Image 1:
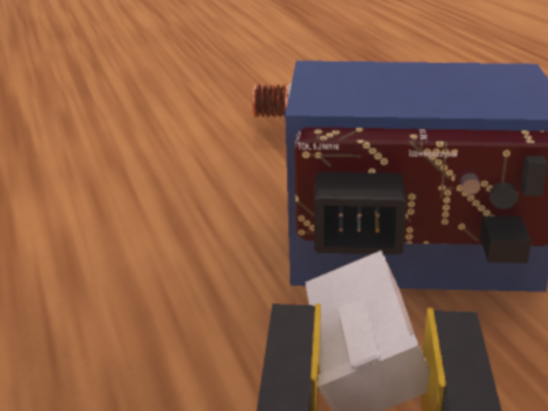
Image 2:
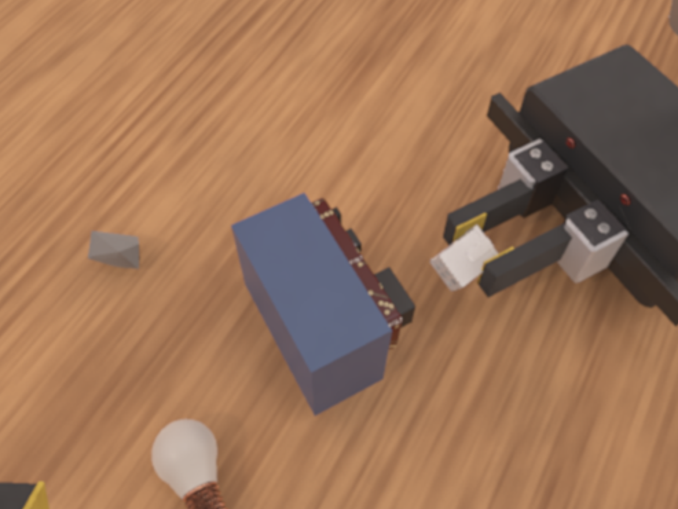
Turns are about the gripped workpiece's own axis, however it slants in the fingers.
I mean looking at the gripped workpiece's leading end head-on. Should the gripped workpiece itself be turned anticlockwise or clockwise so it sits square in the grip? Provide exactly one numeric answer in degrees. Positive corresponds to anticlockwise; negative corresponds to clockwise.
23
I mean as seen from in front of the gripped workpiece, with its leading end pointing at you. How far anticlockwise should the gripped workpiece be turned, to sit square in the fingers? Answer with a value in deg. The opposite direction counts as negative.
23
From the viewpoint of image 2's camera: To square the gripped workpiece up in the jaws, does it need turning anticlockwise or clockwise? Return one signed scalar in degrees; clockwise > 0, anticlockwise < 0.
-23
